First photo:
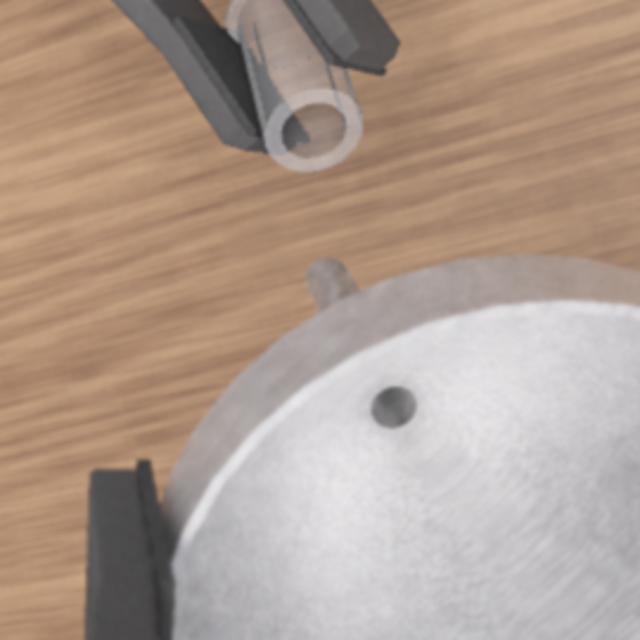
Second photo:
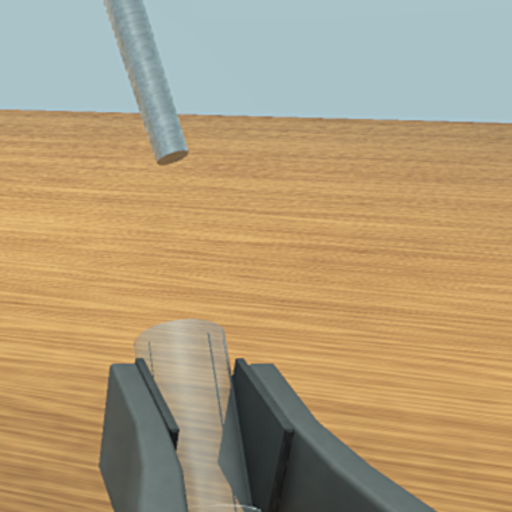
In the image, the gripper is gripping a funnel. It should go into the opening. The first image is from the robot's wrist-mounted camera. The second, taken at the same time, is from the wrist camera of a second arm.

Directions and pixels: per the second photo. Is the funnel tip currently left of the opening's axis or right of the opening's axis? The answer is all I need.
Right
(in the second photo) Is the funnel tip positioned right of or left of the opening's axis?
Right
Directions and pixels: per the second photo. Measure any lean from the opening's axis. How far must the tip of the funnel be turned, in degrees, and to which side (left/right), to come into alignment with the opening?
8 degrees, left
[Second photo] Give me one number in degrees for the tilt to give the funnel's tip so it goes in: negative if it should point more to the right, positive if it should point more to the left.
+8°
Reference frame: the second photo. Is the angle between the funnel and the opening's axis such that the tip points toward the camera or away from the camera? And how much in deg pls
Away, 17°
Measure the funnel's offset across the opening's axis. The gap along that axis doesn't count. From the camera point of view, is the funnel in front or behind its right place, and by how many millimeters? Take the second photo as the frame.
In front, 2.0 mm
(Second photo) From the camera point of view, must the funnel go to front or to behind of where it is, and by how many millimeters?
To behind, 2.0 mm
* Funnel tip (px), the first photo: x=326, y=277
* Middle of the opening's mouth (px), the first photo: x=313, y=130
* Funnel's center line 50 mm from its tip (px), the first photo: x=421, y=459
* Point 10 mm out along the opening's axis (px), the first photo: x=326, y=175
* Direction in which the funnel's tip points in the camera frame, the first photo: [-0.01, -0.46, 0.89]
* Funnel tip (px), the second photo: x=172, y=157
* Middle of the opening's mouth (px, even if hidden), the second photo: x=179, y=339
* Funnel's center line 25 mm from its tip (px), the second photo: x=128, y=17
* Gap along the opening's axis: 30.8 mm
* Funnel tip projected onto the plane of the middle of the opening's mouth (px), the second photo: x=198, y=331
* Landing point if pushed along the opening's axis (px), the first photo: x=287, y=130
